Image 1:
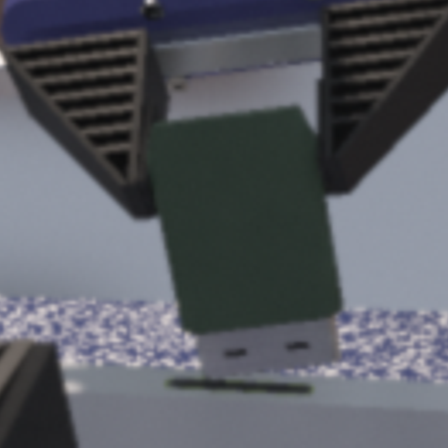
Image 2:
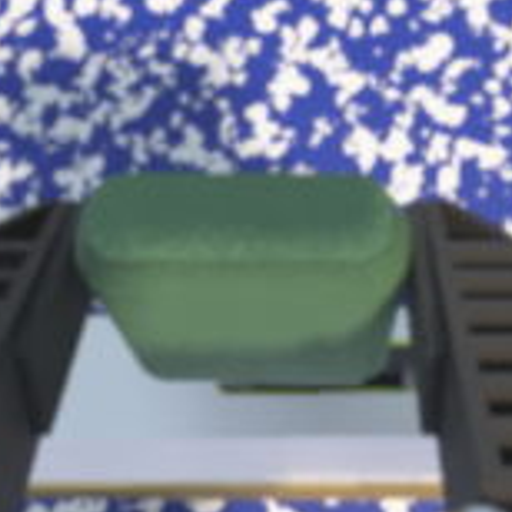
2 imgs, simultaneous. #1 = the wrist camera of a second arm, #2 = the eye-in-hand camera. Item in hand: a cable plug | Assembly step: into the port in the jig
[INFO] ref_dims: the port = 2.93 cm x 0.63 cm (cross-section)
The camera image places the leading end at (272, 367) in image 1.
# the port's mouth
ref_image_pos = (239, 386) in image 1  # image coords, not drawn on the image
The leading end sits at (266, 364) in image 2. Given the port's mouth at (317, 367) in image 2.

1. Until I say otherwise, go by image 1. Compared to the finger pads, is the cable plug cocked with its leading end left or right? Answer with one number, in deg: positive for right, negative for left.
0
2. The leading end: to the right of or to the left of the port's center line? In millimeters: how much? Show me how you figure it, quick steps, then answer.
Leading end at (272, 367), port at (239, 386)
Gap along the axis ≈ 4.2 mm
Pushed straight in, it lands at (272, 387)
Its miss has a component of 32.6 px right
Scale that way ≈ 4.95 px/mm
Offset = 32.6 / 4.95 = 6.6 mm
=> right, 6.6 mm
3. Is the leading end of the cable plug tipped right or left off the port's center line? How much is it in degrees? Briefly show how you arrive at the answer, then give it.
Leading end at (272, 367)
50 mm back along its center line: (227, 120)
If it were straight, that would be at (272, 119)
The difference has a component of 45.3 px left
At about 5.29 px/mm, that's 45.3 / 5.29 = 8.6 mm
Its tail end leans asin(8.6 / 50) = 10° that way, so its leading end points right
=> right, 10°
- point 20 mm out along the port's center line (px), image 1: (239, 291)
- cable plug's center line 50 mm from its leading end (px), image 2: (239, 219)
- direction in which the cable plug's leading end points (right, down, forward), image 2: [0.00, 0.38, 0.93]
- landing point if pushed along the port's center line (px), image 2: (273, 372)
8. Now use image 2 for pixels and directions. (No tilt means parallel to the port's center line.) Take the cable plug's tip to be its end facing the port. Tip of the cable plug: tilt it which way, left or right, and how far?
10° to the right
